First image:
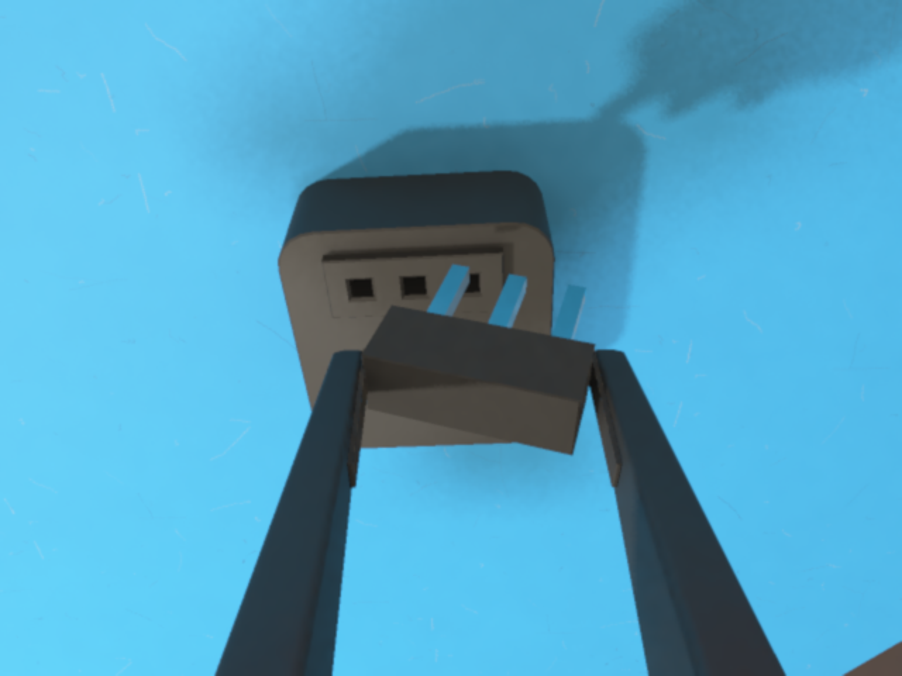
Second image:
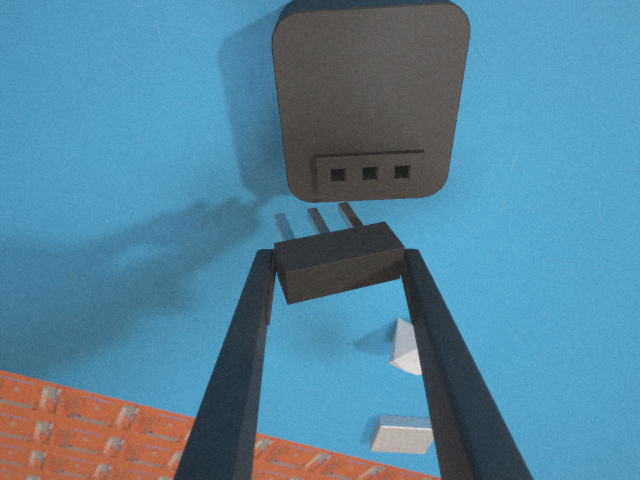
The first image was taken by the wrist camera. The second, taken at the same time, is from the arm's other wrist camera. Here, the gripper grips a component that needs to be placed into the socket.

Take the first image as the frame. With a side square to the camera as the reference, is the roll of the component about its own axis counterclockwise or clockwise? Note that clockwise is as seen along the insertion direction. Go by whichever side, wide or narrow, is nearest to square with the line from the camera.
counterclockwise
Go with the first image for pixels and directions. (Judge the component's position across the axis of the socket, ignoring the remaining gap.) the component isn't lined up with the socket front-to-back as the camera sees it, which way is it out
forward, toward the camera
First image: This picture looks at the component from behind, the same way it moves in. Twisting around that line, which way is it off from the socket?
Clockwise.
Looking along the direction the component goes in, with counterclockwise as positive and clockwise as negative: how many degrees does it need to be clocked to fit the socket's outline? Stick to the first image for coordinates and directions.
2.8°
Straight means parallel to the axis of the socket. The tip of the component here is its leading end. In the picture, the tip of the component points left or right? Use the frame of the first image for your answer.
right
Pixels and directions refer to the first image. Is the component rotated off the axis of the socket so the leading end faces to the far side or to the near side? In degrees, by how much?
0.7° to the near side
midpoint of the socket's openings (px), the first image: (414, 287)
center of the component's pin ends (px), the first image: (517, 282)
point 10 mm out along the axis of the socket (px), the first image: (413, 314)
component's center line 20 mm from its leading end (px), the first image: (492, 344)
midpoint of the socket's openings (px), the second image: (369, 174)
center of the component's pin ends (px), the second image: (311, 212)
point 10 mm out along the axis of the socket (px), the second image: (371, 188)
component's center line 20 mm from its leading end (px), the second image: (329, 244)
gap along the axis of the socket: 11.4 mm
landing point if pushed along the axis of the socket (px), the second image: (312, 195)
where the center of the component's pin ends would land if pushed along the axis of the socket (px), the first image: (513, 252)
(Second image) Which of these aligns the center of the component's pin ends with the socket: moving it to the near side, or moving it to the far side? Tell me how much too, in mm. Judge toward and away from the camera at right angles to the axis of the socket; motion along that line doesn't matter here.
7.1 mm to the near side
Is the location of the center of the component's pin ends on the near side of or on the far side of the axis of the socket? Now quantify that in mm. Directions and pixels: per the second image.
7.1 mm to the far side
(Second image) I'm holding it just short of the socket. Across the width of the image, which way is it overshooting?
To the left.
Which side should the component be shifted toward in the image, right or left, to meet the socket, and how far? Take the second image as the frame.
Right, 22.2 mm
